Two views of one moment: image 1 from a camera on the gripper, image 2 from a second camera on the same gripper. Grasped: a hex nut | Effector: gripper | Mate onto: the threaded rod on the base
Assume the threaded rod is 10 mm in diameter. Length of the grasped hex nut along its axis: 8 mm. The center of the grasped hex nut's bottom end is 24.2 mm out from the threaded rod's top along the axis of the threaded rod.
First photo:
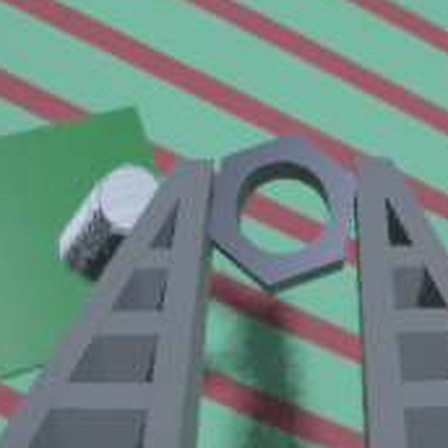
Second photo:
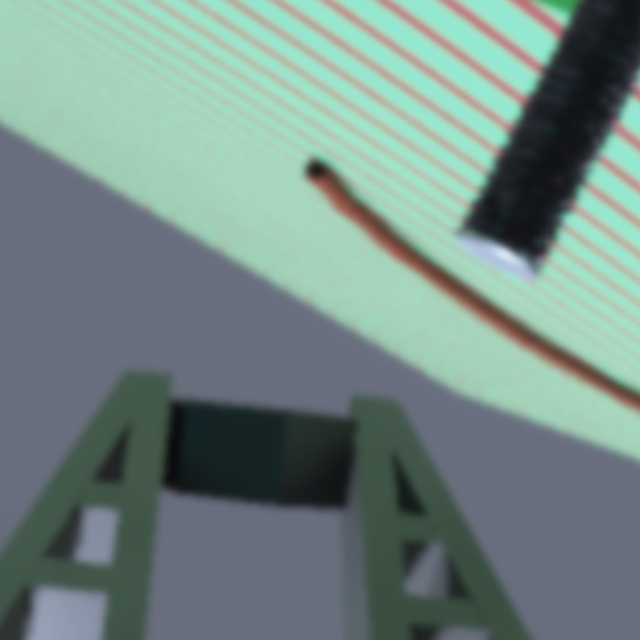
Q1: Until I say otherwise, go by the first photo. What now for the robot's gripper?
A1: Swing the hex nut's rear end 21.9° right, pivoting on its leading end. Move the hex nut 14.1 mm left and 7.6 mm toward the top of the picture. Then slide it straight on.
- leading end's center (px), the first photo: (284, 222)
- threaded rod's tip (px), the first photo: (131, 198)
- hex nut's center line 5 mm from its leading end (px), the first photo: (283, 213)
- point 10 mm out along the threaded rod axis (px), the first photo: (148, 180)
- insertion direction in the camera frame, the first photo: [-0.39, 0.26, 0.89]
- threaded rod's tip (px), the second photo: (495, 259)
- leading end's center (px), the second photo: (262, 407)
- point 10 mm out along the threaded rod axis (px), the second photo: (448, 346)
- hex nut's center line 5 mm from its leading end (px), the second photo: (256, 461)
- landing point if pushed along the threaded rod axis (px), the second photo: (384, 180)
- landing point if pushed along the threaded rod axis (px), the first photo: (226, 260)
